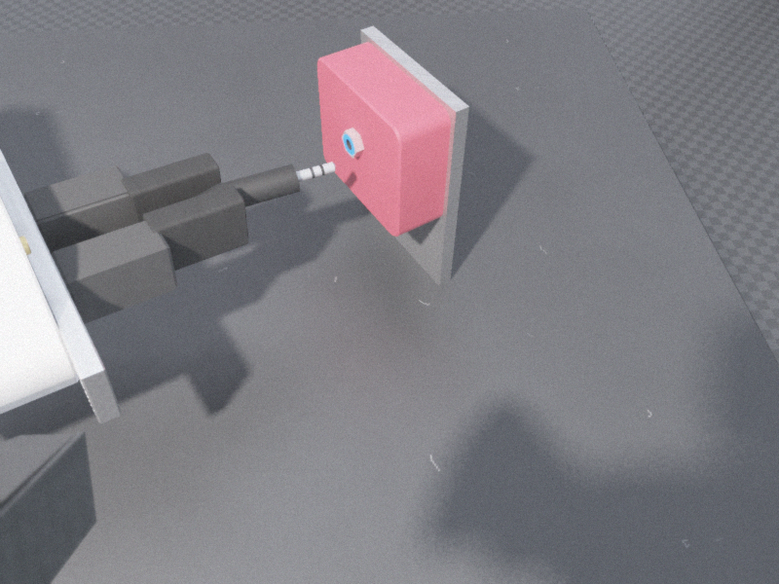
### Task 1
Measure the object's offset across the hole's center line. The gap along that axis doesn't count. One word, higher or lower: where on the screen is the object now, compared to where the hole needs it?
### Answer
lower

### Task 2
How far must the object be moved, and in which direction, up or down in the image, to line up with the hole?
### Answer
5.1 mm up

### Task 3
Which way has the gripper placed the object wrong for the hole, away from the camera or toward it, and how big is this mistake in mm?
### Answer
Toward the camera, 2.9 mm.

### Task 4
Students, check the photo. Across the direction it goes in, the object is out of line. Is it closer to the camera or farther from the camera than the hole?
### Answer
Closer

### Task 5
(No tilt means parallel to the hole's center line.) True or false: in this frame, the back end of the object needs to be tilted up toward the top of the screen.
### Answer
False

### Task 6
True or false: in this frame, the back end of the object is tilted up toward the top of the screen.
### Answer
True

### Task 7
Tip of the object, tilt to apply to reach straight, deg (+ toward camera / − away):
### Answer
-8°

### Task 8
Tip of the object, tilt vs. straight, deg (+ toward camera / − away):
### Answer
8°

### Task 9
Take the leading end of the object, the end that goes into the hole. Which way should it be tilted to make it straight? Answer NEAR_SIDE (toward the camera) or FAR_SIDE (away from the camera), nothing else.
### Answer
FAR_SIDE
